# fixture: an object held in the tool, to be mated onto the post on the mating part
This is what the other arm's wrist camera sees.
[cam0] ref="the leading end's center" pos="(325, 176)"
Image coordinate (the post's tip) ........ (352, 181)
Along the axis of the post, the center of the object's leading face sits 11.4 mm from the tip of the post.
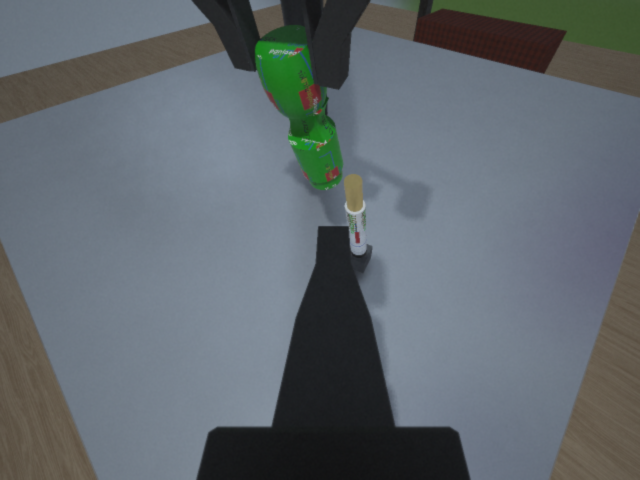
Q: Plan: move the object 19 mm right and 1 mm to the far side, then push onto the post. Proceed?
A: Not yet. Tilt the object's back end 4 degrees right, pivoting on its leading end. Then make that move, and guide it straight on.

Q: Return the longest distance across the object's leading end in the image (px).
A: 34

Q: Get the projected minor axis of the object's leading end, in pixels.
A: 27

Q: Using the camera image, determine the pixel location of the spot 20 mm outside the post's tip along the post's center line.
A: (351, 162)

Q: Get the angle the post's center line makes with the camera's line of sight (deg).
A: 38

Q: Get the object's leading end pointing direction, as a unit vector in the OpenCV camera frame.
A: [0.18, 0.43, 0.88]

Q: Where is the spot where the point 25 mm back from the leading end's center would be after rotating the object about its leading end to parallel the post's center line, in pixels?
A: (320, 149)

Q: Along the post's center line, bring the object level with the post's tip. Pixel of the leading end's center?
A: (327, 186)

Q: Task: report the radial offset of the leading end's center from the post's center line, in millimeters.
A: 19
